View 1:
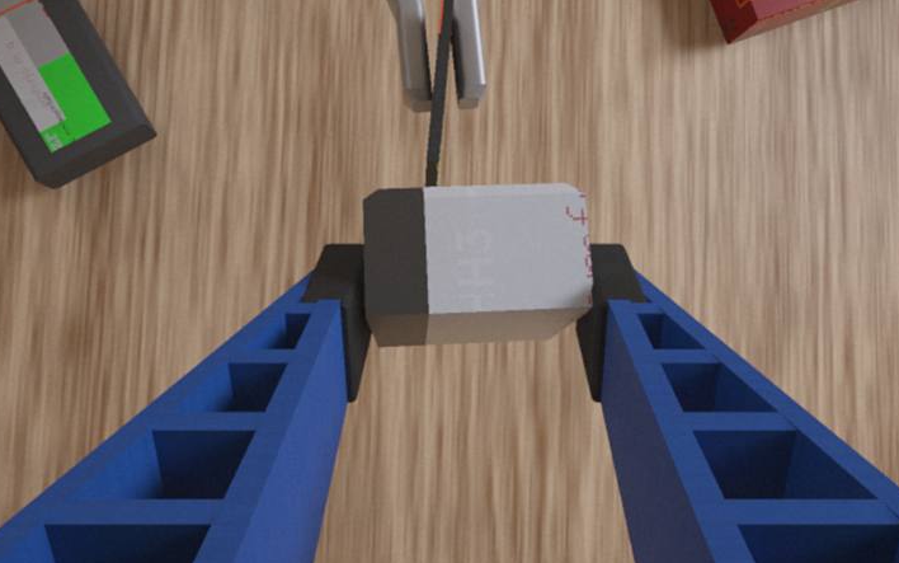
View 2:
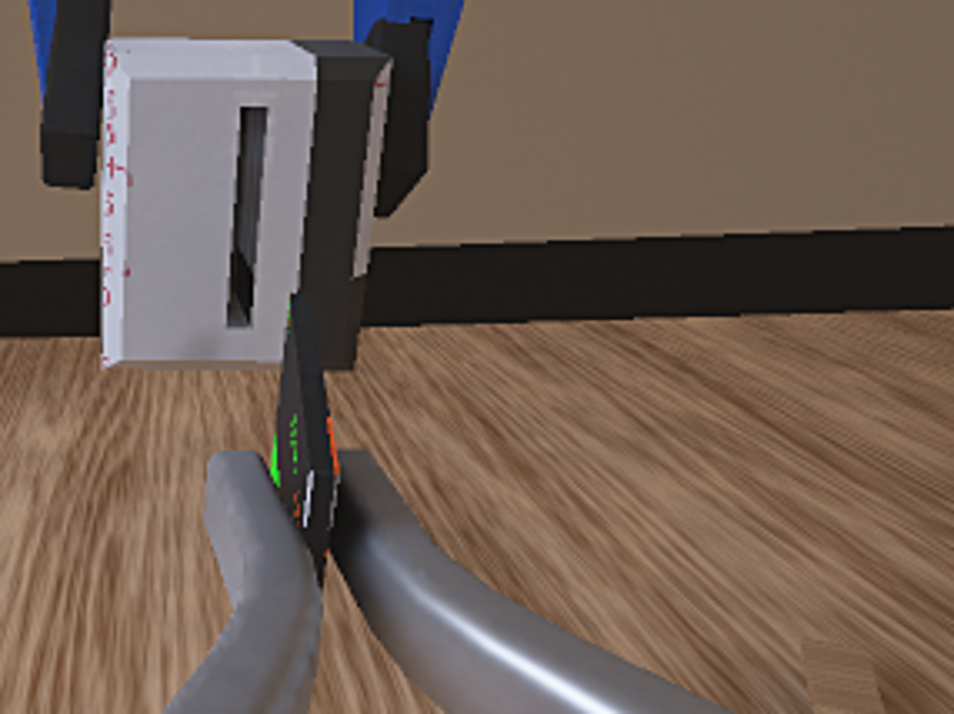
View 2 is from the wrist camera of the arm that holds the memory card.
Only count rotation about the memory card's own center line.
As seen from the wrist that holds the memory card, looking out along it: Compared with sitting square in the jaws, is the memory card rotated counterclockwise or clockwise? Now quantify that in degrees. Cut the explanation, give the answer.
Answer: 1° counterclockwise
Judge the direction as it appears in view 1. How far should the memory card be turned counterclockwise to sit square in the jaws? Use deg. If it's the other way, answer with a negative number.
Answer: 1
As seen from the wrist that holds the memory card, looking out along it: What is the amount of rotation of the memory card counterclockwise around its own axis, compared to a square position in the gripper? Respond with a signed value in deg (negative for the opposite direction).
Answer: 1
